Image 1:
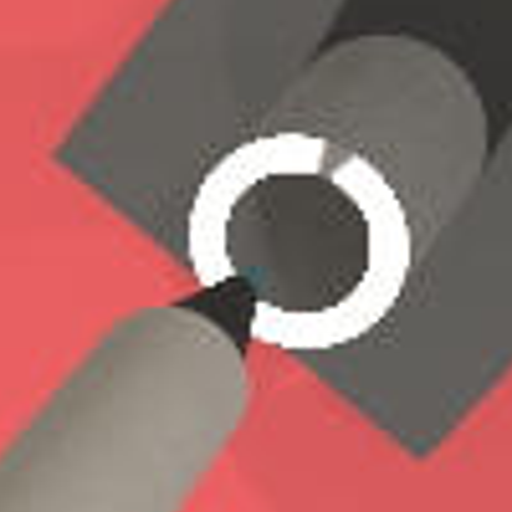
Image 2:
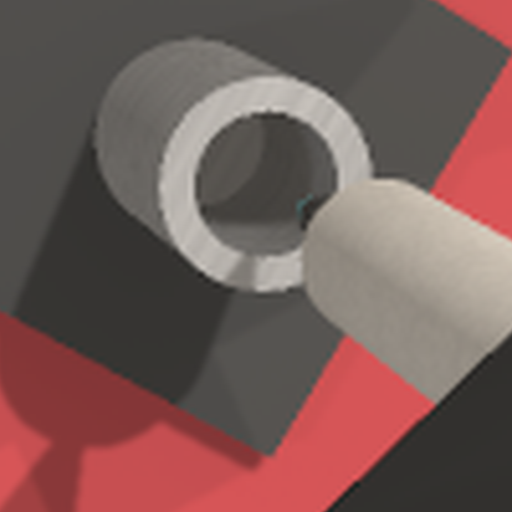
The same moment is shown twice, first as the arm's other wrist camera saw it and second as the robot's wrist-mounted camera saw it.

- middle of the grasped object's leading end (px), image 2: (303, 206)
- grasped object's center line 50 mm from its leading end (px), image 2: (475, 322)
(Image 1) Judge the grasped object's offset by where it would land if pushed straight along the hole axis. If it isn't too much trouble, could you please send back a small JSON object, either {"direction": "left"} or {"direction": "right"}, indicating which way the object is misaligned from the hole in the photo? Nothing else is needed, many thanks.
{"direction": "left"}
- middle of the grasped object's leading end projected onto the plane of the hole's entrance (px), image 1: (286, 235)
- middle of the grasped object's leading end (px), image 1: (257, 271)
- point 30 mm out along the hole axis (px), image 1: (191, 374)
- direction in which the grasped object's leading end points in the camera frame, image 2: [-0.33, -0.19, 0.92]
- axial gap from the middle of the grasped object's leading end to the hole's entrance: 8.8 mm
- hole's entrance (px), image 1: (297, 243)
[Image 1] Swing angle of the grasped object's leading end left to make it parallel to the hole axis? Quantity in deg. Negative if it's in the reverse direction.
-0.5
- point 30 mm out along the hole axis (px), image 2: (357, 243)
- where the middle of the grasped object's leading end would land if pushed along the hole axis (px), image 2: (278, 190)
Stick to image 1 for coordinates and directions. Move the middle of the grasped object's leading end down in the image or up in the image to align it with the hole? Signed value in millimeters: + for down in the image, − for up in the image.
+0.5
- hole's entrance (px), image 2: (266, 184)
